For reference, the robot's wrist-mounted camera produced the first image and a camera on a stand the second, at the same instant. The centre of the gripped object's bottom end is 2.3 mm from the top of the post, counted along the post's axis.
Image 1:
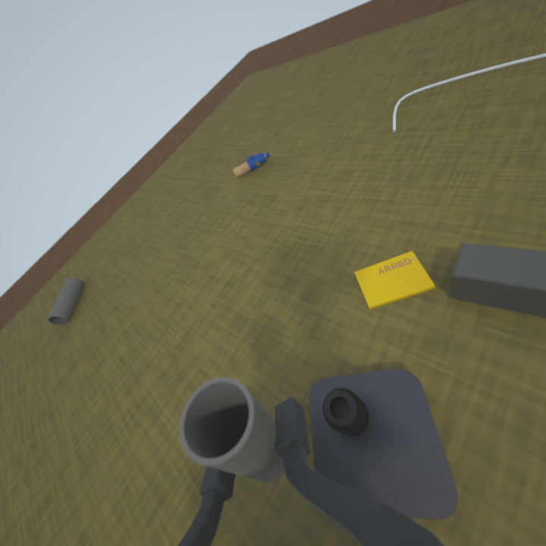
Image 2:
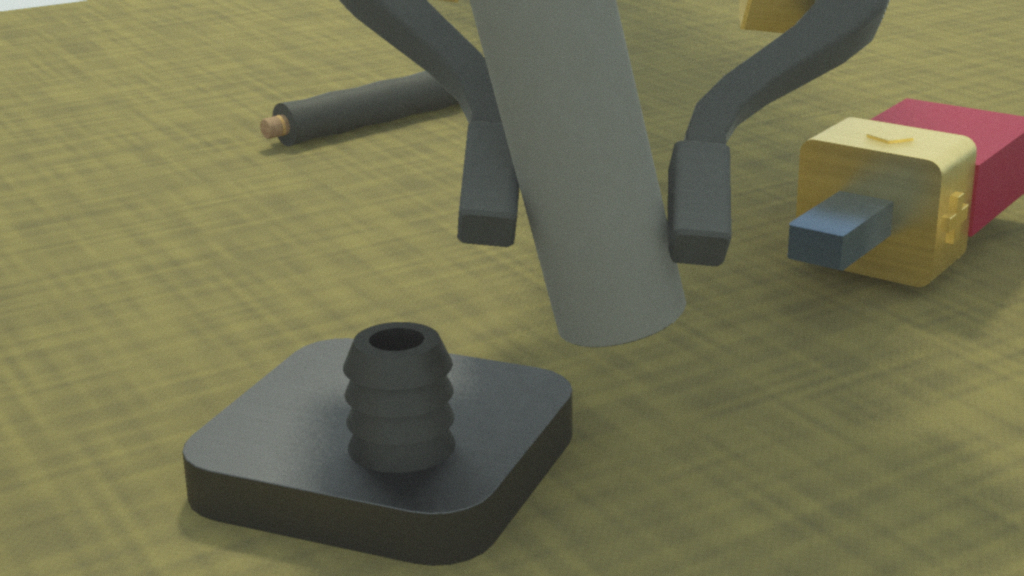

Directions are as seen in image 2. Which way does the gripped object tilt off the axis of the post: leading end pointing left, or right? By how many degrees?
14° right
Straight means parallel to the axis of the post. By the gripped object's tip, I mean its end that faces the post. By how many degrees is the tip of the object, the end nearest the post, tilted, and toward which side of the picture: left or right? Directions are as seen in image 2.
14° to the right
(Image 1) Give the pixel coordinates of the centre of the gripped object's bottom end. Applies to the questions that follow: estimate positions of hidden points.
[267, 450]
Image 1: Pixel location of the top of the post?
[339, 407]
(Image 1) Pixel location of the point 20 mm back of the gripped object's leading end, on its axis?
[252, 440]
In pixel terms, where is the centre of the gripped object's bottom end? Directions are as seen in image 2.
[622, 317]
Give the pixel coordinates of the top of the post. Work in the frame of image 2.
[396, 339]
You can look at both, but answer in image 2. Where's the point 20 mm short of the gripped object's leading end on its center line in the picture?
[587, 179]
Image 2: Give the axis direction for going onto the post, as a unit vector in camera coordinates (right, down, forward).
[0.01, 0.92, 0.39]
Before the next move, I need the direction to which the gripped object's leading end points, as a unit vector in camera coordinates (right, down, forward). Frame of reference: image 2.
[0.25, 0.90, 0.37]
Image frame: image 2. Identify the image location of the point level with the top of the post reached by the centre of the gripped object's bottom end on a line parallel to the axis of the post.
[621, 333]
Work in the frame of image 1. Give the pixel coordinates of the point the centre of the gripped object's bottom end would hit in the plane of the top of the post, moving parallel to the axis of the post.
[270, 451]
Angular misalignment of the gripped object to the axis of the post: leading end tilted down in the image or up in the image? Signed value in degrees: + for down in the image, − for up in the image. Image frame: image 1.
8
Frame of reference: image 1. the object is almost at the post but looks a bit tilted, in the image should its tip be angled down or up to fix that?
its tip should be angled up.
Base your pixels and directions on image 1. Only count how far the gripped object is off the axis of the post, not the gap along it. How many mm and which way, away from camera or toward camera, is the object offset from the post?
22.7 mm away from the camera.
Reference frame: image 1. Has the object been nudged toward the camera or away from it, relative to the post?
Away from it
